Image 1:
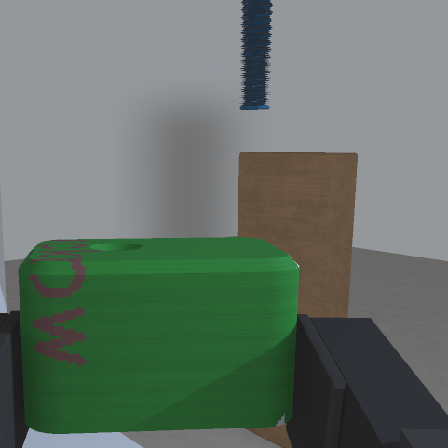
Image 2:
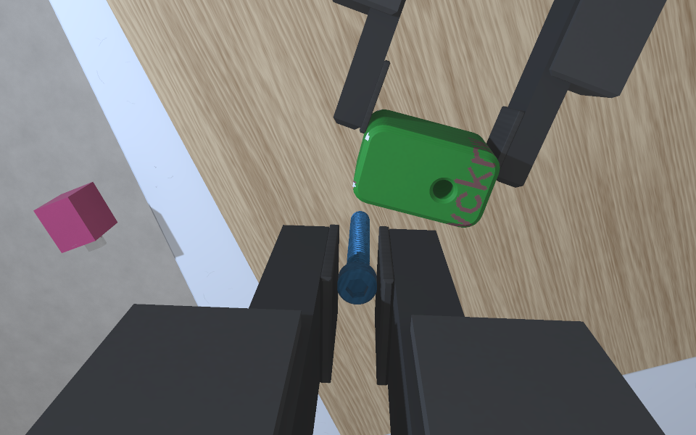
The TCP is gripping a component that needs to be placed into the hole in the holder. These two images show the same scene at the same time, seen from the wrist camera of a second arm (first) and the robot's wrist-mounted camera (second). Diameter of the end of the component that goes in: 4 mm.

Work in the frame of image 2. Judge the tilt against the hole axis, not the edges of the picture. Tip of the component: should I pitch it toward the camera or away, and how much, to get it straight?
Toward, 2°
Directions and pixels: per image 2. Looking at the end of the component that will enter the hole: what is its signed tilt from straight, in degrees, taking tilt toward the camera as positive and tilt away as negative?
-2°
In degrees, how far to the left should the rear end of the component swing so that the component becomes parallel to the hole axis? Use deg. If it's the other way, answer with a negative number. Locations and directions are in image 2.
2
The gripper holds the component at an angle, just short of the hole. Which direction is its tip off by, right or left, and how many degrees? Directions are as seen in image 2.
Left, 2 degrees
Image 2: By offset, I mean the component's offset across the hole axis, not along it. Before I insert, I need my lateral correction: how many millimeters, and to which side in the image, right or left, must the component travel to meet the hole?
19 mm, right
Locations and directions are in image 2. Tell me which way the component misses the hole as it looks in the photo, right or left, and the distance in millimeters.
Left, 19 millimeters
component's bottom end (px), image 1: (254, 109)
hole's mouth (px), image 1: (115, 246)
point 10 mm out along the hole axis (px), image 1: (114, 165)
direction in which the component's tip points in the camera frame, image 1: [0.02, 0.97, 0.25]
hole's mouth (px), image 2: (443, 190)
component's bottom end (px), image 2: (360, 219)
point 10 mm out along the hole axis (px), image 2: (448, 206)
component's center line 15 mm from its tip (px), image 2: (358, 249)
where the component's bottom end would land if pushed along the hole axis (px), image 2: (363, 191)
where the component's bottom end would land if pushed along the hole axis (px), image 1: (250, 238)
